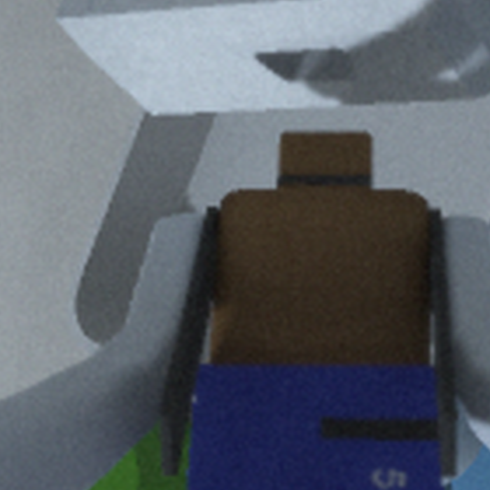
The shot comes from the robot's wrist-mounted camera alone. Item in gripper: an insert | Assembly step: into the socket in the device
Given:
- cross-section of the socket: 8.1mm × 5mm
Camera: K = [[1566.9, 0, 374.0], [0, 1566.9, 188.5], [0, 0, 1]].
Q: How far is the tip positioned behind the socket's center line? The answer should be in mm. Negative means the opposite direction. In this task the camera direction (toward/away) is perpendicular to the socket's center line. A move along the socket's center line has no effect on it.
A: +3.7
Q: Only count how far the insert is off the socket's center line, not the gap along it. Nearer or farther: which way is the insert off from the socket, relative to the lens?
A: Farther
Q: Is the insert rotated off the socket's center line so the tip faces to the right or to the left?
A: Left
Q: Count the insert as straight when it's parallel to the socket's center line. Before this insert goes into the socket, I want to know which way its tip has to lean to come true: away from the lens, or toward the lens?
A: Toward the lens
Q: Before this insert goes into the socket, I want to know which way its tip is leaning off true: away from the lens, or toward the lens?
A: Away from the lens
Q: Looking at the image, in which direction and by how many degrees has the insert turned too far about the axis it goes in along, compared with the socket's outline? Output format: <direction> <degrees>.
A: clockwise 22.3
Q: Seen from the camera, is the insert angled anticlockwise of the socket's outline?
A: No
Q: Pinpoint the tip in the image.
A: [326, 146]
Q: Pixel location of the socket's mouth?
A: [309, 66]
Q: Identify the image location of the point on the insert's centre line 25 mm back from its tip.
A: [318, 436]
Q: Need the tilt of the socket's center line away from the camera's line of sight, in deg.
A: 62.8 degrees
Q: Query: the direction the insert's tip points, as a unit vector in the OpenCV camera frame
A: [0.01, -0.84, 0.55]
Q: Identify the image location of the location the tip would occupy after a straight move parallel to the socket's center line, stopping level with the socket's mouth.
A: [336, 93]
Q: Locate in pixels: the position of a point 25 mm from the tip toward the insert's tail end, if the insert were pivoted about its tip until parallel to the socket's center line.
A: [267, 451]
